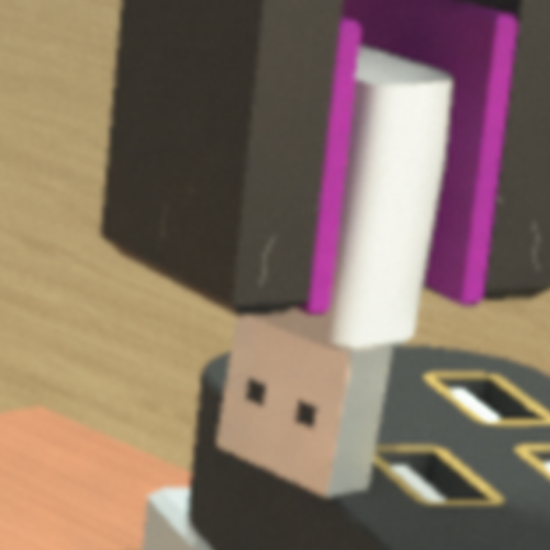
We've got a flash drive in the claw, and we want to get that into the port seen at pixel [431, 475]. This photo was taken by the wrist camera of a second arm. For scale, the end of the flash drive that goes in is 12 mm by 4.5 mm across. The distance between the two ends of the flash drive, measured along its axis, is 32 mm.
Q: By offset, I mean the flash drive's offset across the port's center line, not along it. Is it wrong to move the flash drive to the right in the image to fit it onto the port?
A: No
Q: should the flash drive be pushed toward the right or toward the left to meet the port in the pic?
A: toward the right
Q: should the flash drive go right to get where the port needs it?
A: yes
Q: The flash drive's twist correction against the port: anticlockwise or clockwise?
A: The twist correction is clockwise.
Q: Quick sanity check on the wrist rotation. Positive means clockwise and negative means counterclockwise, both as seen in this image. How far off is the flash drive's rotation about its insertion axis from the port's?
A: -26.6°
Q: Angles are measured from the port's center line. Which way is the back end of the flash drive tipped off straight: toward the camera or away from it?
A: The back end is tipped toward the camera.
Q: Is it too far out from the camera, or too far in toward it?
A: Too far in toward the camera, 3.9 mm.
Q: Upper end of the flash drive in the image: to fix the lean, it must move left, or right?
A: left
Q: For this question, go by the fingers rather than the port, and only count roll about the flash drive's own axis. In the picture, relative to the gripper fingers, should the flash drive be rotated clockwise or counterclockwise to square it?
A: It should be rotated clockwise.
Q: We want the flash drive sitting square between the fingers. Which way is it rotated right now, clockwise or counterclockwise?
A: Right now it's rotated counterclockwise, by 15.2°.
